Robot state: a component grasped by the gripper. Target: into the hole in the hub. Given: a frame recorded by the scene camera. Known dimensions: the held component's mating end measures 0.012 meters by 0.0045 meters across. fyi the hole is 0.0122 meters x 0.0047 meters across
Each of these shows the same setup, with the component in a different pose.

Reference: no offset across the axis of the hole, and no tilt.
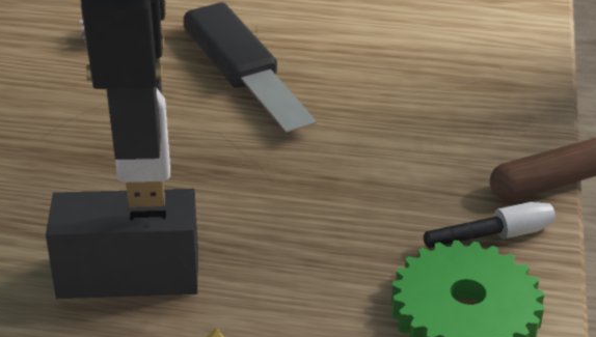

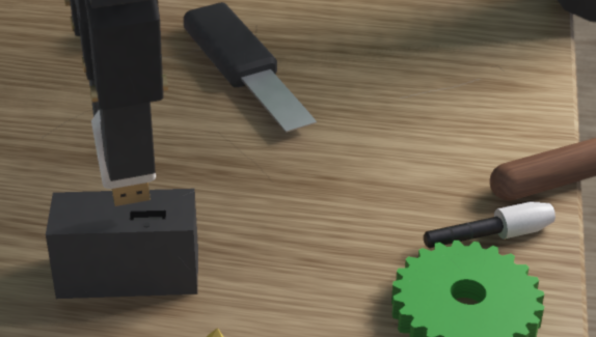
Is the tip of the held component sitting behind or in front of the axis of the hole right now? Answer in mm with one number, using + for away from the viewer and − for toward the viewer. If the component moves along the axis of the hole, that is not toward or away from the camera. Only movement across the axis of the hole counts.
-0.2
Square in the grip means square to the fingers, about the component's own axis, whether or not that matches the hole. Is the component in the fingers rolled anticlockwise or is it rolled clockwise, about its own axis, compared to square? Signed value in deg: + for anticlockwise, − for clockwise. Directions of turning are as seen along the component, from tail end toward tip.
-4
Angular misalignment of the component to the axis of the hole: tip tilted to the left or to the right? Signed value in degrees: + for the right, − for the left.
1
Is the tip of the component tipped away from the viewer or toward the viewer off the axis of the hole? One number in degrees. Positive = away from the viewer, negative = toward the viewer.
15
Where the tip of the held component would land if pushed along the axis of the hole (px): (133, 217)
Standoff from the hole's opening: 8.4 mm

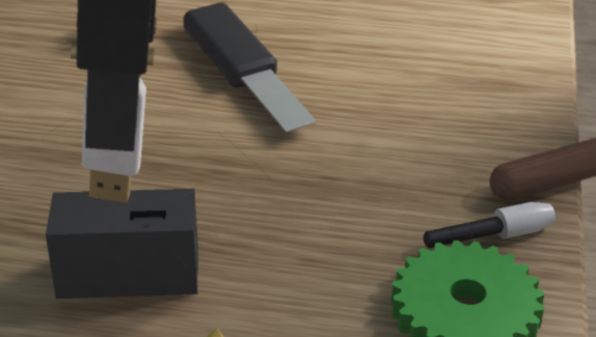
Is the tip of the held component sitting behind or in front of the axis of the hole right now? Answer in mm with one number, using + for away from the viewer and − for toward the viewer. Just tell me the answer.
-20.2
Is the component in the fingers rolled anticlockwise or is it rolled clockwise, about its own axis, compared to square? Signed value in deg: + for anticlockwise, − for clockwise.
-8
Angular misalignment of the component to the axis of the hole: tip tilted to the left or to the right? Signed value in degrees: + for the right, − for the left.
-7
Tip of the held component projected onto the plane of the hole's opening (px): (117, 259)
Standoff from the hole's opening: 27.2 mm

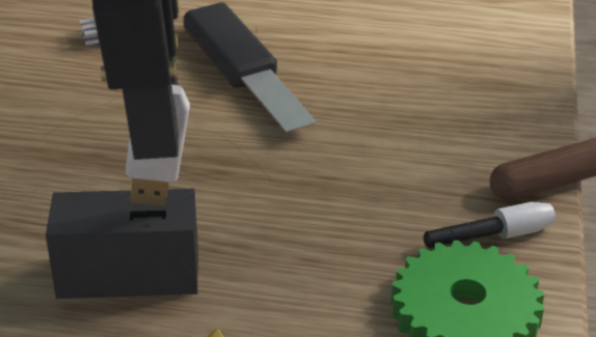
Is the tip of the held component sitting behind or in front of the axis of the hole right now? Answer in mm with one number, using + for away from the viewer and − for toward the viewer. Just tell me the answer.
2.0
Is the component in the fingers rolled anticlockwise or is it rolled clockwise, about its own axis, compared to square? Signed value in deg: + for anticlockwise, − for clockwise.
0
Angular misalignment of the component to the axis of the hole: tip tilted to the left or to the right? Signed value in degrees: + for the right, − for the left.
-10
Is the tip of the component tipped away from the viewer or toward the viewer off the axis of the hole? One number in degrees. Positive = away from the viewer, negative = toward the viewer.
2
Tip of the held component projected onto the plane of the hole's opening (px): (148, 211)
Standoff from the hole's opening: 4.8 mm

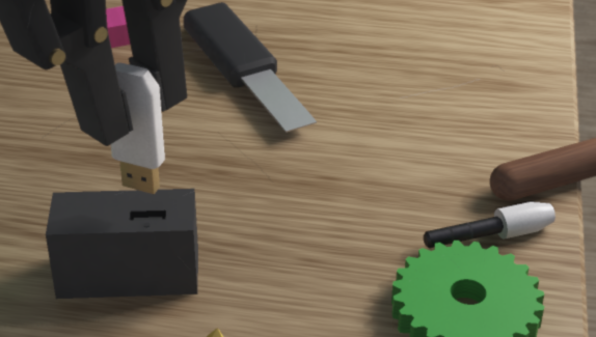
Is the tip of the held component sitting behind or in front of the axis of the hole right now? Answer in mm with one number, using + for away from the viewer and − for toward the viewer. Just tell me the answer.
1.6
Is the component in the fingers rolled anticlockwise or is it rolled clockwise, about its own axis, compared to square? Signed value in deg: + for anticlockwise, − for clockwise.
24
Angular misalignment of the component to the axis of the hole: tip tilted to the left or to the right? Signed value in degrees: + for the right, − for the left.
0
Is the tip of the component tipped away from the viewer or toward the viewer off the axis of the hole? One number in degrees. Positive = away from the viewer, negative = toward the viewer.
0
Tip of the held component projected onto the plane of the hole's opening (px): (143, 212)
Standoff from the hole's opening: 11.5 mm
